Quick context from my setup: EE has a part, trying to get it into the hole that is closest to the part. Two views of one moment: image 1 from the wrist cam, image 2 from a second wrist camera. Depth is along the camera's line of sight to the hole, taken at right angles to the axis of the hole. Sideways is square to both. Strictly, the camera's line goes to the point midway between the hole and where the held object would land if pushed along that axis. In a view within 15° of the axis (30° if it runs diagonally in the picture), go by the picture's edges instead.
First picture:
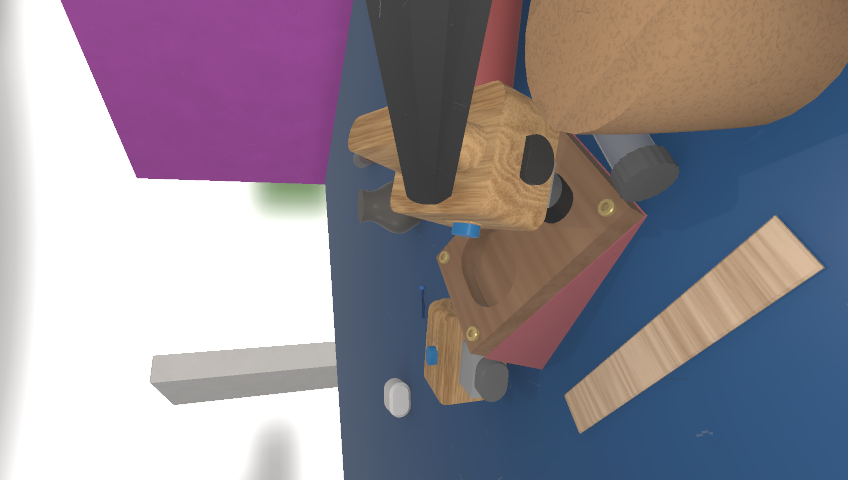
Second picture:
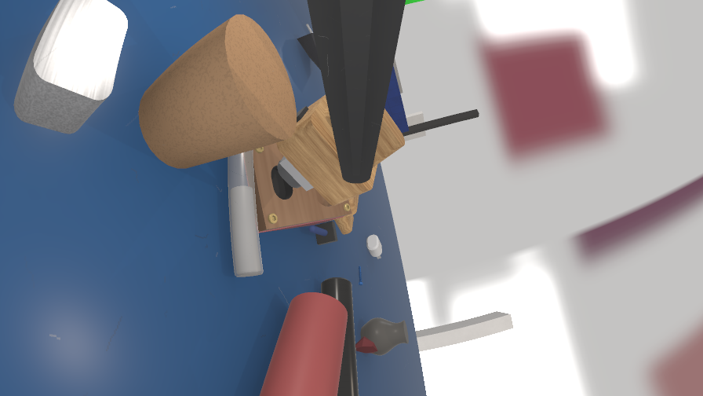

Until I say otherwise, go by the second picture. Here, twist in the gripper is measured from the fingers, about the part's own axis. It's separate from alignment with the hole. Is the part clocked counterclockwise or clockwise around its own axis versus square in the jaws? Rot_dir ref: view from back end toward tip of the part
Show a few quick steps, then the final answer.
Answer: Across its tip, its midline runs from (278, 163) to (299, 185)
Square in the fingers, that would run from (277, 167) to (301, 180)
So it's rolled about 23° clockwise
Answer: Clockwise

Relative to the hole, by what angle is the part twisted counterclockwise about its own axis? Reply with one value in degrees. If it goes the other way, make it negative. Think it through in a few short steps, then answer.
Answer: Across its tip, its midline runs from (278, 163) to (299, 185)
Matched to the hole, that would run from (285, 159) to (293, 189)
So it's rolled about 42° counterclockwise
Answer: 42

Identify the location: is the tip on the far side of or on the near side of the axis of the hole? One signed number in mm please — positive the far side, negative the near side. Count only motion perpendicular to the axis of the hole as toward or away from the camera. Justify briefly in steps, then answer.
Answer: The second picture: tip at (289, 174), hole at (282, 182)
The first picture: tip at (539, 191), hole at (551, 197)
Let g be the gap along the axis, d the offset away from the second picture's camera, and s the offset downward in the second picture
s ≈ -2.4 mm
In the second picture it looks 6.0 mm out along the axis: 0.67 g + 0.74 d + 0.01 s = 6.0
In the first picture it looks -0.1 mm across the axis (down is positive): 1.0 d - 0.03 s = -0.1
Solving: g = 9.2 mm, d = -0.2 mm
Answer: -0.2

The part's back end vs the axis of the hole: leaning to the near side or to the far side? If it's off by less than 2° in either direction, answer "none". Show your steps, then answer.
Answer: If it were straight, the part would be seen about 44° from end-on
It's seen about 49° from end-on
Its back end leans 49 - 44 = 5° to the far side, so its tip points to the near side
Answer: Far side

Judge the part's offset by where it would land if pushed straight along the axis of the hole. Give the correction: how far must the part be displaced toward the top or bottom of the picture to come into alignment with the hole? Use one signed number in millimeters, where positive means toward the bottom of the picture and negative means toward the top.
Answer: +2.4 mm

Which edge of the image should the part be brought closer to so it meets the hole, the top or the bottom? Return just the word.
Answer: bottom

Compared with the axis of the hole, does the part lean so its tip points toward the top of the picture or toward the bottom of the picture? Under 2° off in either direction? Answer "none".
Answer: Down

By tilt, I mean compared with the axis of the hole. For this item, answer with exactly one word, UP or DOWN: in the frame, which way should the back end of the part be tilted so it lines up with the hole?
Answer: DOWN

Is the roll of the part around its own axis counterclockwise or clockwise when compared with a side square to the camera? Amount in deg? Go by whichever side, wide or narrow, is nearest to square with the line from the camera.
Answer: Counterclockwise, 20°
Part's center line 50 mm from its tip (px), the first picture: (431, 149)
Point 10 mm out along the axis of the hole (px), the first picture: (533, 188)
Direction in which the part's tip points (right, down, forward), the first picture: [0.79, 0.20, 0.58]
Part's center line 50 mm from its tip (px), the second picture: (354, 136)
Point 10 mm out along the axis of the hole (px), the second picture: (292, 177)
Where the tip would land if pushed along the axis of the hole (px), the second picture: (280, 178)
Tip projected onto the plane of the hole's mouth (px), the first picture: (555, 199)
